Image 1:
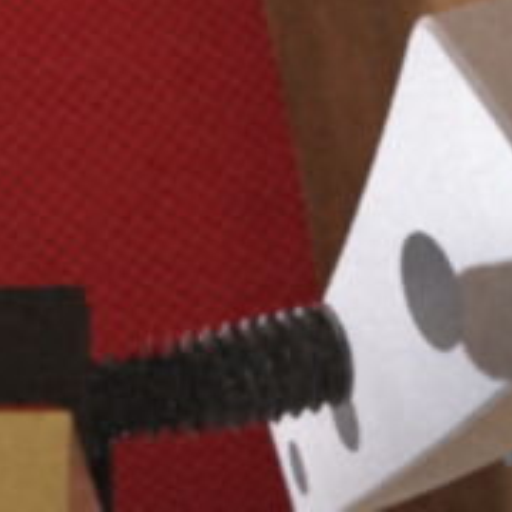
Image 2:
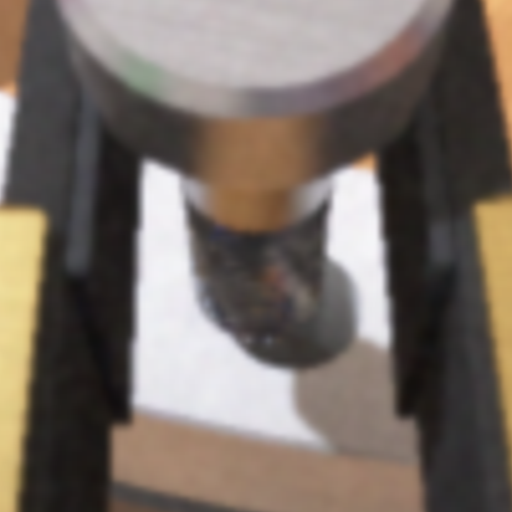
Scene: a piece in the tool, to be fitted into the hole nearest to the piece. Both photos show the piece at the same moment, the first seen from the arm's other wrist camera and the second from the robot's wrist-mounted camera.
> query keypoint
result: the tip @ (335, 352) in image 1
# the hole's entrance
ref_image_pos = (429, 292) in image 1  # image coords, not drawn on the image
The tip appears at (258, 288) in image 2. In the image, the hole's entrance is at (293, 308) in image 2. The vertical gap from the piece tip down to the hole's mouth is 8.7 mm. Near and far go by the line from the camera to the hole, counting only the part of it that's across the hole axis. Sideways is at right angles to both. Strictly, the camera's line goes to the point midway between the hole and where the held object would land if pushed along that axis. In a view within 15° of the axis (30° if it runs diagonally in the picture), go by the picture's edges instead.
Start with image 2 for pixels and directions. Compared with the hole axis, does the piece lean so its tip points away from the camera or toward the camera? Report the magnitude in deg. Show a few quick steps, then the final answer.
If it were straight, the piece would be seen about 19° from end-on
It's seen about 20° from end-on
Its back end leans 20 - 19 = 1° away from the camera, so its tip points toward the camera
=> Toward, 1°
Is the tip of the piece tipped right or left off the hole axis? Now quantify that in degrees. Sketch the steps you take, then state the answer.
Tip at (258, 288)
30 mm back along its center line: (256, 114)
If it were straight, that would be at (253, 121)
The difference has a component of 2.9 px right
At about 17.61 px/mm, that's 2.9 / 17.61 = 0.2 mm
Its back end leans asin(0.2 / 30) = 0° that way
=> 0°
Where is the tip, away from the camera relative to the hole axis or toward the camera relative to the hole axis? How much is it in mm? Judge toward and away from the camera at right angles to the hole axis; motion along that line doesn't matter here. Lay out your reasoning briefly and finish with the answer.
Image 2: tip at (258, 288), hole at (293, 308)
Image 1: tip at (335, 352), hole at (429, 292)
Let g be the gap along the axis, d the offset away from image 2's camera, and s the offset to the right in image 2
s ≈ -2.8 mm
In image 2 it looks 1.5 mm out along the axis: 0.31 g + 0.95 d + 0.04 s = 1.5
In image 1 it looks 8.7 mm out along the axis: 0.91 g + 0.21 d - 0.35 s = 8.7
Solving: g = 8.8 mm, d = -1.2 mm
=> Toward, 1.2 mm
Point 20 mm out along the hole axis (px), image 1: (197, 359)
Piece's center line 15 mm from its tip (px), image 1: (153, 393)
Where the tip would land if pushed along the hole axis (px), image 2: (259, 320)
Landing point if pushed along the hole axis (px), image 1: (429, 319)
